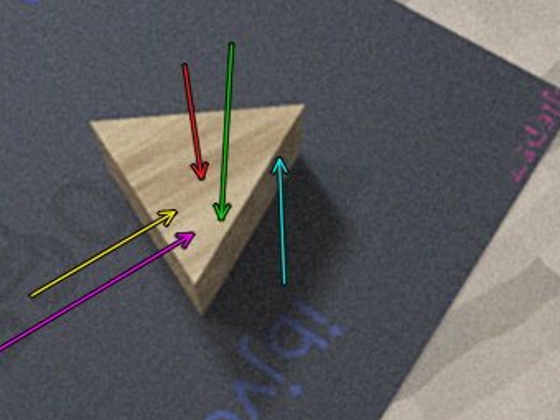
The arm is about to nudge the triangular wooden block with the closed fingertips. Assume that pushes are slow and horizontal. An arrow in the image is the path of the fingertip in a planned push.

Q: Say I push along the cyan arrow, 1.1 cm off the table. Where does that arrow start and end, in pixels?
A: From (284, 284) to (279, 159)

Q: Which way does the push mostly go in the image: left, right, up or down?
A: up

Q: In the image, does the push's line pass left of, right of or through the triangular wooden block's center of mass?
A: Right of it

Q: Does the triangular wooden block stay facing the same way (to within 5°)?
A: No
